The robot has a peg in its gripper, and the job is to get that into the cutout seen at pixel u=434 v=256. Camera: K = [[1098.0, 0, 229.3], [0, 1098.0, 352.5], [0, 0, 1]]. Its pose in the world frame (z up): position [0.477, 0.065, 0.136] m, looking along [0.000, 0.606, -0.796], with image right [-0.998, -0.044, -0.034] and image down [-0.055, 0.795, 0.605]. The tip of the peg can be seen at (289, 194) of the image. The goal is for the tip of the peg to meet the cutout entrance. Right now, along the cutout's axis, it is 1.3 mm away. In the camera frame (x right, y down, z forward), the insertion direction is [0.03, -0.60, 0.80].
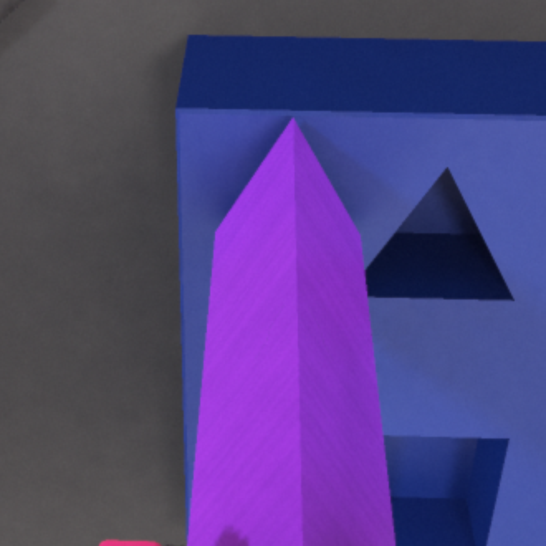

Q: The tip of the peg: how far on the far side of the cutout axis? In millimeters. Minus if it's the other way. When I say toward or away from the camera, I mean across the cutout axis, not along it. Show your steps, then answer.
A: Tip at (289, 194), cutout at (434, 256)
Gap along the axis ≈ 1.3 mm
Pushed straight in, it lands at (289, 190)
Its miss has a component of 85.2 px to the near side
Scale that way ≈ 5.42 px/mm
Offset = 85.2 / 5.42 = 15.7 mm
So: -15.7

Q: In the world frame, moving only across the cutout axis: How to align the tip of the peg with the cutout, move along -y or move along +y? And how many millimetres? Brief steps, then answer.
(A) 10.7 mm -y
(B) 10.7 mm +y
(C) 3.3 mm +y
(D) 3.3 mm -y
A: Move right ≈ 21.5 mm, along [-0.98, -0.22, 0.00]
Move to the far side ≈ 15.7 mm, along [-0.22, 0.98, 0.00]
y: 21.5 × -0.22 + 15.7 × 0.98 = 10.7 mm
So: B

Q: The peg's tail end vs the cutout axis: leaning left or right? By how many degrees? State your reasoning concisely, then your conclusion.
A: Tip at (289, 194)
50 mm back along its center line: (292, 400)
If it were straight, that would be at (293, 400)
The difference has a component of 0.9 px left
At about 8.37 px/mm, that's 0.9 / 8.37 = 0.1 mm
Its tail end leans asin(0.1 / 50) = 0° that way
So: 0°

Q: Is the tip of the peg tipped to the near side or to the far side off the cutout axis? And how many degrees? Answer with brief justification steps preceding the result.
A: If it were straight, the peg would be seen about 29° from end-on
It's seen about 29° from end-on
Its tail end leans 29 - 29 = 0°
So: 0°

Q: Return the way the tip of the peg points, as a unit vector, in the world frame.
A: [0.00, 0.00, -1.00]

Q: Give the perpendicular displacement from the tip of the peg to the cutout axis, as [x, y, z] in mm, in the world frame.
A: [-24.5, 10.6, 0.0]

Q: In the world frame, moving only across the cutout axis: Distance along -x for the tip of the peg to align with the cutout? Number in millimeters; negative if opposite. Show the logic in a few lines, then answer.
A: Move right ≈ 21.5 mm, along [-0.98, -0.22, 0.00]
Move to the far side ≈ 15.7 mm, along [-0.22, 0.98, 0.00]
x: 21.5 × -0.98 + 15.7 × -0.22 = -24.5 mm
So: 24.5

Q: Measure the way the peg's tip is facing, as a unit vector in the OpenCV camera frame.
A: [0.04, -0.60, 0.80]

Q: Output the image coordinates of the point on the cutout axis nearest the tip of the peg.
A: (435, 261)
